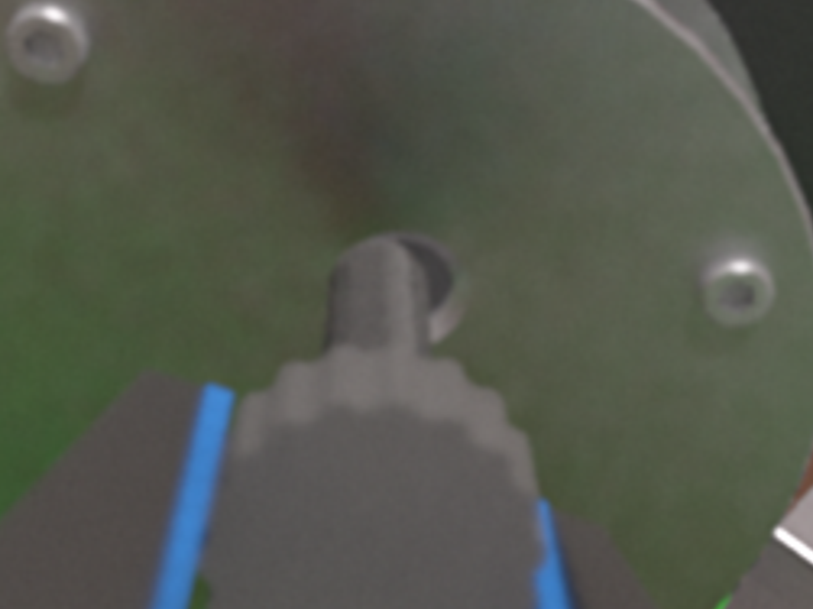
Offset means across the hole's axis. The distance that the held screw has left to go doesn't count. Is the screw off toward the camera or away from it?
toward
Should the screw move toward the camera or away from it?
away
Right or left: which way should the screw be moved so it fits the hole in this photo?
right
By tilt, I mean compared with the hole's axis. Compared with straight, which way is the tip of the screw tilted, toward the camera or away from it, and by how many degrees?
Away from the camera, 9°
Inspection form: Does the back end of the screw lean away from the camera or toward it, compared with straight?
The back end leans 9° toward the camera.
